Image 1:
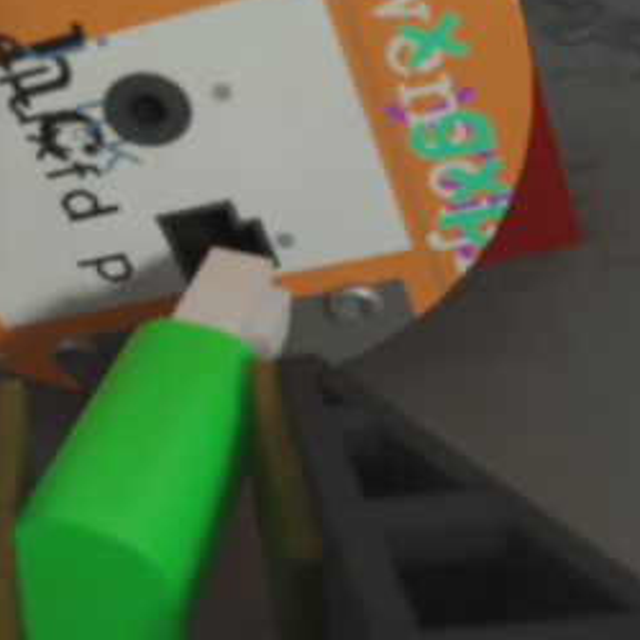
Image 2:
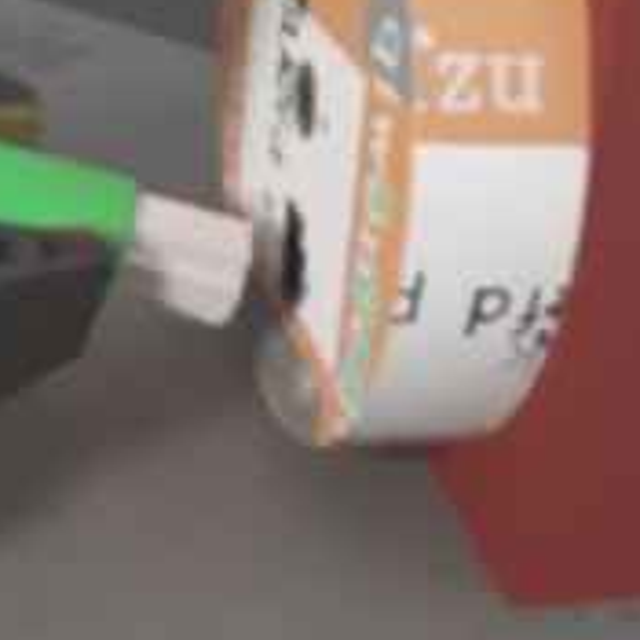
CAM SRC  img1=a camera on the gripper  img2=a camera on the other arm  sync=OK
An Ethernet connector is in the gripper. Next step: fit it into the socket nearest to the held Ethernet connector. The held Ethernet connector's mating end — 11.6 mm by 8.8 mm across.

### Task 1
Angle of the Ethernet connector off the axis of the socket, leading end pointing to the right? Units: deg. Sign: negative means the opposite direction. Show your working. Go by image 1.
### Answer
Leading end at (240, 298)
30 mm back along its center line: (143, 490)
If it were straight, that would be at (220, 548)
The difference has a component of 82.1 px to the left
At about 11.69 px/mm, that's 82.1 / 11.69 = 7.0 mm
Its tail end leans asin(7.0 / 30) = 13° that way, so its leading end points to the right
Answer: +13

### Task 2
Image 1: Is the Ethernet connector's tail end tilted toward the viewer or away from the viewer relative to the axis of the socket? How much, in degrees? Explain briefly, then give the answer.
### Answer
If it were straight, the Ethernet connector would be seen about 45° from end-on
It's seen about 37° from end-on
Its tail end leans 45 - 37 = 8° toward the viewer, so its leading end points away from the viewer
Answer: Toward, 8 deg

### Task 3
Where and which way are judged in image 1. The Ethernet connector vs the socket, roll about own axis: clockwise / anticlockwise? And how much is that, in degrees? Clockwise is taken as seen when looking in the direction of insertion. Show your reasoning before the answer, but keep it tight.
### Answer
Across its leading end, its midline runs from (202, 289) to (280, 306)
Matched to the socket, that would run from (204, 301) to (278, 294)
So it's rolled about 20° clockwise
Answer: Clockwise, 20 deg

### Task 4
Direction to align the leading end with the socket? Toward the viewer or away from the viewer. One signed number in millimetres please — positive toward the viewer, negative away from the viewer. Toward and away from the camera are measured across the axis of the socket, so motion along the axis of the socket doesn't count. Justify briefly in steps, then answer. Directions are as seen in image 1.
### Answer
Image 1: leading end at (240, 298), socket at (213, 253)
Image 2: leading end at (237, 275), socket at (291, 258)
Let g be the gap along the axis, d the offset away from image 1's camera, and s the offset to the right in image 1
s ≈ 3.5 mm
In image 1 it looks 4.3 mm out along the axis: 0.68 g + 0.74 d - 0.01 s = 4.3
In image 2 it looks 6.6 mm out along the axis: 0.97 g + 0.19 d - 0.17 s = 6.6
Solving: g = 7.6 mm, d = -1.2 mm
Answer: -1.2

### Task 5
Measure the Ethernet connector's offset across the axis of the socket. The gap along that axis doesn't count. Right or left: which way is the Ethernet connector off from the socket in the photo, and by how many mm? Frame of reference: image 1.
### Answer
Right, 3.5 mm
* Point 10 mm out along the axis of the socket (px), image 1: (206, 316)
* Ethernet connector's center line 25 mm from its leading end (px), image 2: (41, 222)
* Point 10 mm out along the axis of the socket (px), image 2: (213, 260)
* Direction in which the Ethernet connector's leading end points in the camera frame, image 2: [0.96, 0.24, 0.10]
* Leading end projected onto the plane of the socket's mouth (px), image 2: (298, 274)
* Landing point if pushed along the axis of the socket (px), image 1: (244, 250)

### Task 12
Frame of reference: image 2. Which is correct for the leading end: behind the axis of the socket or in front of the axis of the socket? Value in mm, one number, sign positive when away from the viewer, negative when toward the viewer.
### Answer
-3.1

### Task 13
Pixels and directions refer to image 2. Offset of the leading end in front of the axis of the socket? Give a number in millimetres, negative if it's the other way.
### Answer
+3.1
